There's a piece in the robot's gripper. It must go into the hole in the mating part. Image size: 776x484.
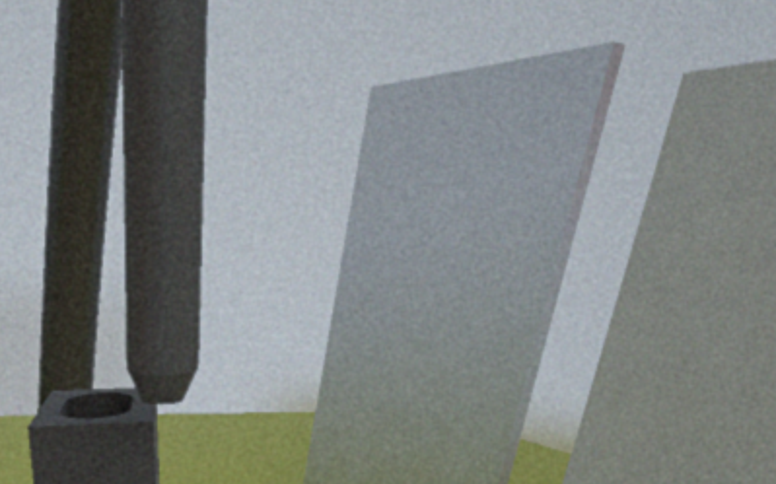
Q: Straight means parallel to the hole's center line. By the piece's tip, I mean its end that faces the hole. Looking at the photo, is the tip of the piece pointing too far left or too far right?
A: It's pointing too far left.

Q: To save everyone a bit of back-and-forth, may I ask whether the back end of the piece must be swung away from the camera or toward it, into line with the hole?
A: Away

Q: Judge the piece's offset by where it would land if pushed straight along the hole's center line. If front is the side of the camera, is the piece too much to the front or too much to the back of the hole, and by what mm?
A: Too much to the front, 10.6 mm.

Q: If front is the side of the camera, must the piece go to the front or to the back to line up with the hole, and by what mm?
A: To the back, 10.6 mm.

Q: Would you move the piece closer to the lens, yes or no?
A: No

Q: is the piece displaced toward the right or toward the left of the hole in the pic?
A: toward the right
